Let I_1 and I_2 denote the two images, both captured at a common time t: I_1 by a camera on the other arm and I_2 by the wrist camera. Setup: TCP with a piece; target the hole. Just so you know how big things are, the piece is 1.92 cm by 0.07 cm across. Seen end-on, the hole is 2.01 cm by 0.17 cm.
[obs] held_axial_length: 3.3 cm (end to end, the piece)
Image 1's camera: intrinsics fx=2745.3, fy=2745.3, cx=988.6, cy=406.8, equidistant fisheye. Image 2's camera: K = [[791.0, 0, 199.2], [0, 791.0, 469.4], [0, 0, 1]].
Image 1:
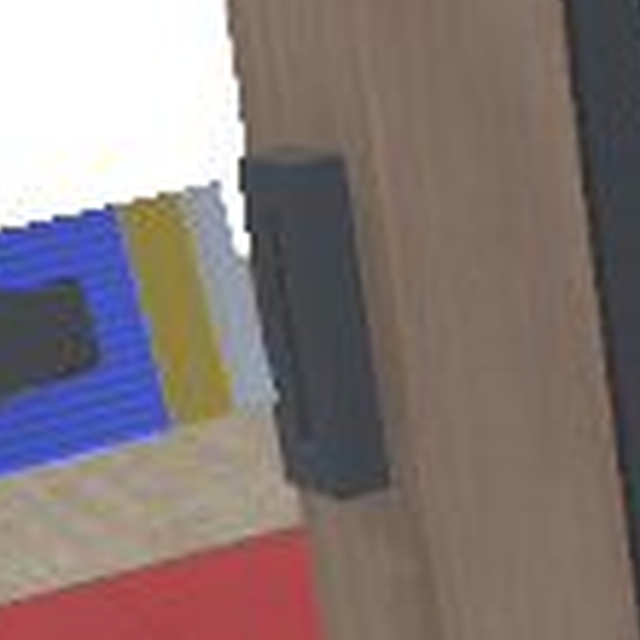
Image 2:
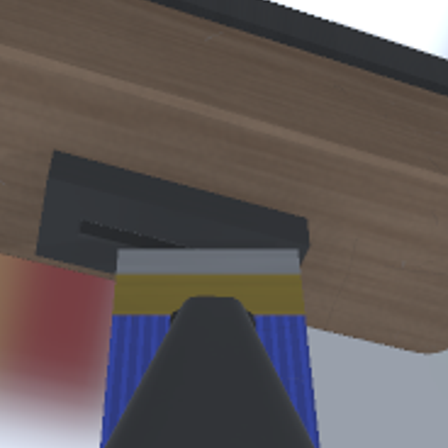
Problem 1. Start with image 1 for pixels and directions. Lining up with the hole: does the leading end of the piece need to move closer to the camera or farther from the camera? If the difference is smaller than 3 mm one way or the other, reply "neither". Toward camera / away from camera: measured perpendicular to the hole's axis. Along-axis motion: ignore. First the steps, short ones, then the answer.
Image 1: leading end at x=246, y=290, hole at x=287, y=329
Image 2: leading end at x=208, y=252, hole at x=171, y=250
Let g be the gap along the axis, d the offset away from image 1's camera, and s the offset downward in image 1
s ≈ -4.0 mm
In image 1 it looks 2.5 mm out along the axis: 0.9 g + 0.43 d = 2.5
In image 2 it looks -0.2 mm out along the axis: 0.62 g - 0.79 d + 0.02 s = -0.2
Solving: g = 2.0 mm, d = 1.7 mm
So: neither

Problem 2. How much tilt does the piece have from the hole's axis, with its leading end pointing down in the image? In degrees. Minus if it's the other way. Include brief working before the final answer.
Leading end at x=246, y=290
10 mm back along its center line: x=140, y=316
If it were straight, that would be at x=141, y=318
The difference has a component of 2.2 px up in the image
At about 12.2 px/mm, that's 2.2 / 12.2 = 0.2 mm
Its back end leans asin(0.2 / 10) = 1° that way, so its leading end points down in the image
So: 1

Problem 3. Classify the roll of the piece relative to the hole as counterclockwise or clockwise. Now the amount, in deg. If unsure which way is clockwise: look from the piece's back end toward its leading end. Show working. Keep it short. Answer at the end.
Across its leading end, its midline runs from x=218, y=182 to x=275, y=400
Matched to the hole, that would run from x=232, y=180 to x=261, y=399
So it's rolled about 16° counterclockwise
So: Counterclockwise, 16°
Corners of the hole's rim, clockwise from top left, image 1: x=264, y=210, x=274, y=212, x=309, y=446, x=300, y=443
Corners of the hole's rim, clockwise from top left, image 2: x=81, y=221, x=260, y=266, x=255, y=278, x=79, y=234
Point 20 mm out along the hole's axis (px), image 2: x=163, y=385
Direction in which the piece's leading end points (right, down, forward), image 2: [0.00, -0.81, 0.59]
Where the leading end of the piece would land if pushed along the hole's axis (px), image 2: x=208, y=240
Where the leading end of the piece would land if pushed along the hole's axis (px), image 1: x=267, y=285

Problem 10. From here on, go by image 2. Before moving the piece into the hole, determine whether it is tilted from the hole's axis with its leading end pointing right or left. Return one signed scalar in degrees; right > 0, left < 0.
-1
